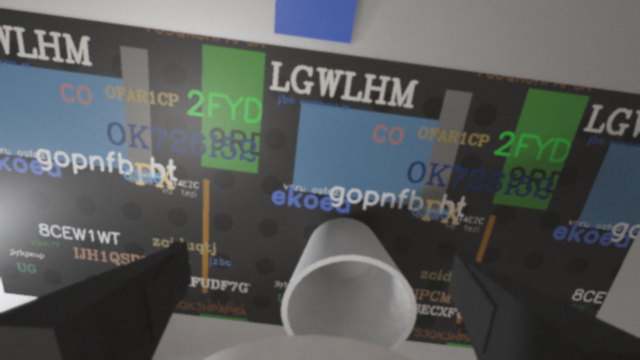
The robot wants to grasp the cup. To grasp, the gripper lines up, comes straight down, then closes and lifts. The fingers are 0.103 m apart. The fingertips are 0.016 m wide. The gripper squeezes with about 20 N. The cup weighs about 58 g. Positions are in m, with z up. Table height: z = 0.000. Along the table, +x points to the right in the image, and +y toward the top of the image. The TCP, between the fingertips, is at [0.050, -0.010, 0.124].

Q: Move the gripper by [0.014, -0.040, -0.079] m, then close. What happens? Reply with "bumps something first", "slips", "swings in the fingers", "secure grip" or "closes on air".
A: secure grip

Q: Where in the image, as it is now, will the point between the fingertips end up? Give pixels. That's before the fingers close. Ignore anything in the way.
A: [344, 250]

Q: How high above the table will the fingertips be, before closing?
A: 0.045 m

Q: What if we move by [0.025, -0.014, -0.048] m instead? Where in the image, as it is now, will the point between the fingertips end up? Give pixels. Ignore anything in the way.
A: [367, 240]

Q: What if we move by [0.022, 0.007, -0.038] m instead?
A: [366, 211]
